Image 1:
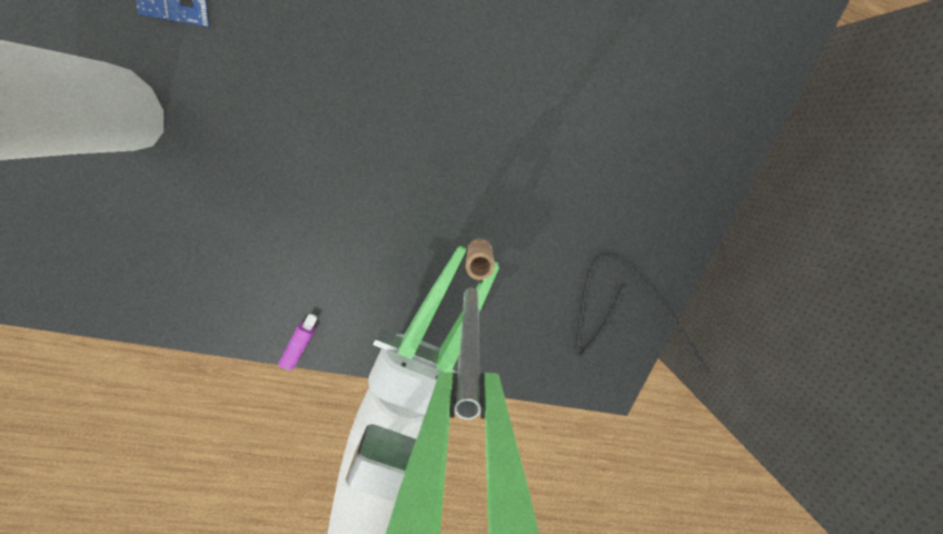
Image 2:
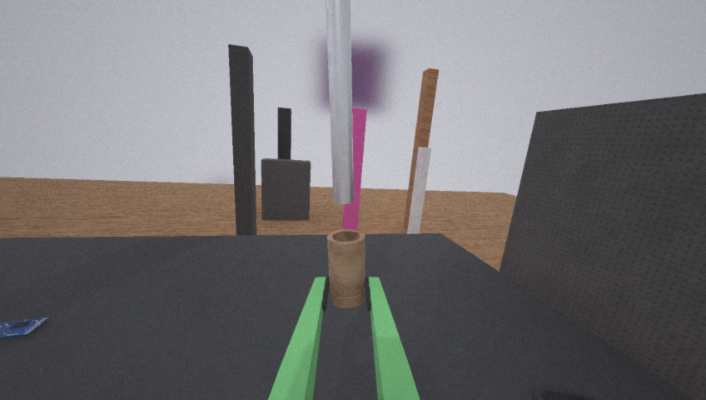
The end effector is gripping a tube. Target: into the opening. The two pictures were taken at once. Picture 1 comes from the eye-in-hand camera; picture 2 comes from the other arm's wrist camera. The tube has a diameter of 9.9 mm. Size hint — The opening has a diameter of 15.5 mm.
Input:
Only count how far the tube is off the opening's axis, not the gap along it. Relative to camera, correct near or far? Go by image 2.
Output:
Far

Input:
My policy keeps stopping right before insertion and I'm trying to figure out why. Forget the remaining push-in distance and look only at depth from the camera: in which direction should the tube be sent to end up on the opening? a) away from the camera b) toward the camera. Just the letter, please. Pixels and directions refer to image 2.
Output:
a

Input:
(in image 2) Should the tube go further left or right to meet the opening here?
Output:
right

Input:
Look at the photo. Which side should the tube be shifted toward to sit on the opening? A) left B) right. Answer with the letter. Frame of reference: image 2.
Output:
B

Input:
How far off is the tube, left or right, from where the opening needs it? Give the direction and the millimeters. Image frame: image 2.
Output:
0.8 mm left
